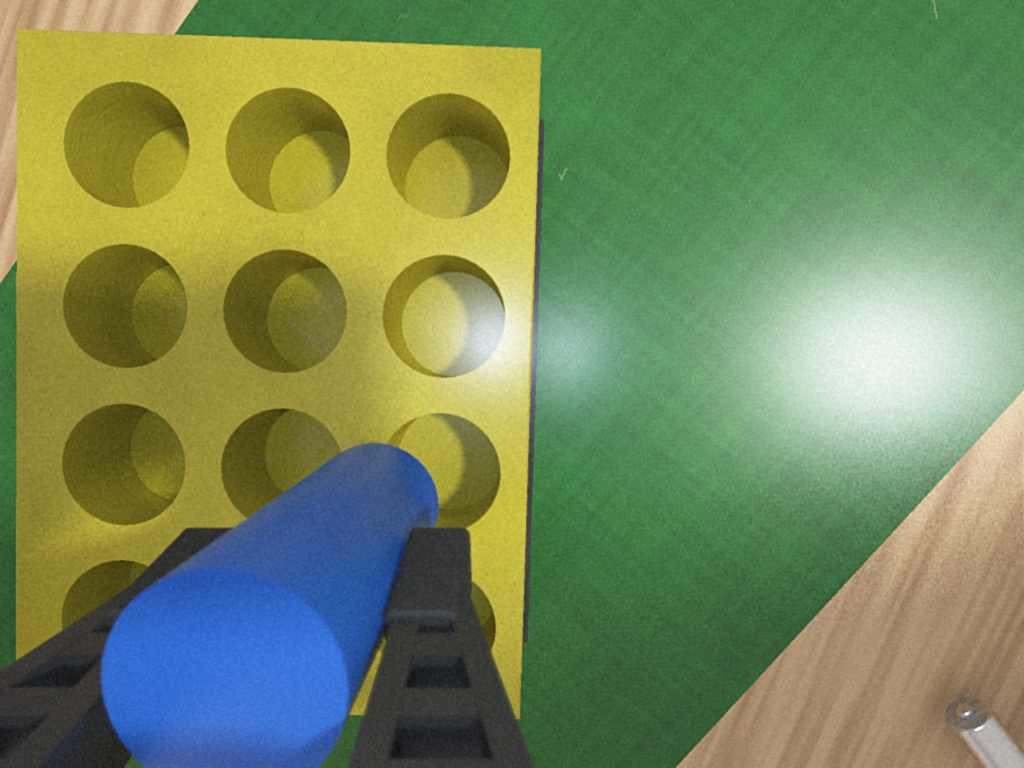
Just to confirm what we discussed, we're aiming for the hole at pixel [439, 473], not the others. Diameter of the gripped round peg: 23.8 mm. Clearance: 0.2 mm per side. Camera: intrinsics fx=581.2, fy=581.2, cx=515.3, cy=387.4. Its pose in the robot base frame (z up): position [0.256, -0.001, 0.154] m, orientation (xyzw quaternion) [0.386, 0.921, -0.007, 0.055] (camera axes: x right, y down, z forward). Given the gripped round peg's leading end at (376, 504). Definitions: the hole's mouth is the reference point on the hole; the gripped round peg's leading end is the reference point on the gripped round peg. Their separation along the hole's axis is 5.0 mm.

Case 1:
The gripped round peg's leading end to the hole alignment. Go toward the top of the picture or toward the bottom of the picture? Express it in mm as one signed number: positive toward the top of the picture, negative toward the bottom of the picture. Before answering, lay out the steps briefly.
Tip at (376, 504), hole at (439, 473)
Gap along the axis ≈ 5.0 mm
Pushed straight in, it lands at (382, 498)
Its miss has a component of 24.7 px toward the bottom of the picture
Scale that way ≈ 5.02 px/mm
Offset = 24.7 / 5.02 = 4.9 mm
=> 4.9
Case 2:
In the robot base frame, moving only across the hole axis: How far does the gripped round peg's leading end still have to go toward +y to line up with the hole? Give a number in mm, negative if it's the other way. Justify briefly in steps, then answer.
Move to the right ≈ 11.4 mm, along [-0.70, 0.71, -0.12]
Move toward the bottom of the picture ≈ -4.9 mm, along [0.71, 0.70, 0.00]
y: 11.4 × 0.71 + -4.9 × 0.7 = 4.7 mm
=> 4.7
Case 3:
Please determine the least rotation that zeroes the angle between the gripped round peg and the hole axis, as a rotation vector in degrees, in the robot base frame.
[2, -5, 1]
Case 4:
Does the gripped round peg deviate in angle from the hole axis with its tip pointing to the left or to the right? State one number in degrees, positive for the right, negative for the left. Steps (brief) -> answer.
Tip at (376, 504)
50 mm back along its center line: (250, 656)
If it were straight, that would be at (265, 617)
The difference has a component of 17.0 px to the left
At about 9.69 px/mm, that's 17.0 / 9.69 = 1.8 mm
Its tail end leans asin(1.8 / 50) = 2° that way, so its tip points to the right
=> 2
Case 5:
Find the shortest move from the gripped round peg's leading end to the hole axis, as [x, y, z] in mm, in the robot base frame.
[-11.5, 4.7, -1.3]
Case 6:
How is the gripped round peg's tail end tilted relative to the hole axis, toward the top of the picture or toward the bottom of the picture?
down
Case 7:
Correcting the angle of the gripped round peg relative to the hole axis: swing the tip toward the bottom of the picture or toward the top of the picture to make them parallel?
down
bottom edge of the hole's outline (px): (440, 534)
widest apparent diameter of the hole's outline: 122 px
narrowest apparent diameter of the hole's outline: 120 px
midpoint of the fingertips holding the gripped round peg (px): (330, 559)
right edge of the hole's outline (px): (500, 473)
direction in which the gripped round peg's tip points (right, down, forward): [0.02, -0.12, 0.99]
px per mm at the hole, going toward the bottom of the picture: 5.0
